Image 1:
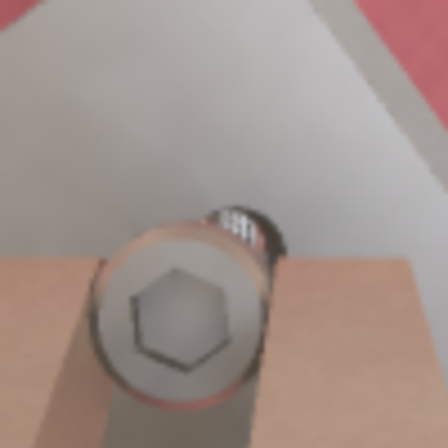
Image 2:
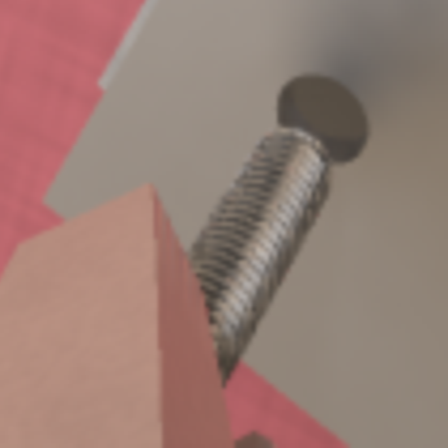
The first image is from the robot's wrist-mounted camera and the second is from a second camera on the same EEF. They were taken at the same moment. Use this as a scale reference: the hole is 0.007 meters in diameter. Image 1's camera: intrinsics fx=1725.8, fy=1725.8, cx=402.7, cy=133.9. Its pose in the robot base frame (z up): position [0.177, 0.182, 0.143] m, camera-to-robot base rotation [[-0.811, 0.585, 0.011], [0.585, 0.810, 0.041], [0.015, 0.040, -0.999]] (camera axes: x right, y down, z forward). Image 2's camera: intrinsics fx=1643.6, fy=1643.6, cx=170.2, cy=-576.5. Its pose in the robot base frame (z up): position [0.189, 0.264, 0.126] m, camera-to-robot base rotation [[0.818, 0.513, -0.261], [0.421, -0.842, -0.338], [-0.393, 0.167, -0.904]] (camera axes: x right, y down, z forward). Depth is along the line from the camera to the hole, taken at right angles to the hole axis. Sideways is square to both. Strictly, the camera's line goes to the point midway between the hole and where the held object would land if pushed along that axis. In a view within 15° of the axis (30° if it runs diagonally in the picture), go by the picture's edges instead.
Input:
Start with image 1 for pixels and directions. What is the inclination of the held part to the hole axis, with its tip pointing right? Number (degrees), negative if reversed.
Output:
-0.9
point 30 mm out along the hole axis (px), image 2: (154,416)
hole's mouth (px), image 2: (321,119)
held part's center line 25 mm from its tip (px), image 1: (189,307)
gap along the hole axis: 4.7 mm
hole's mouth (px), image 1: (236,257)
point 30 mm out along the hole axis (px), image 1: (189,321)
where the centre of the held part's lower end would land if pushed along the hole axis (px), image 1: (230,247)
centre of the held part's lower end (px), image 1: (224,254)
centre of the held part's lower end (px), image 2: (295,165)
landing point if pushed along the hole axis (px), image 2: (316,127)
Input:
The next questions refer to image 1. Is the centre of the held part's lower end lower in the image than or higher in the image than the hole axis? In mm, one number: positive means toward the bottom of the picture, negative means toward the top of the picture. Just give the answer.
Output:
-0.7
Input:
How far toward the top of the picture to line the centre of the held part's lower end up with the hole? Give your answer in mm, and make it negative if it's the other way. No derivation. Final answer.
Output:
-0.7
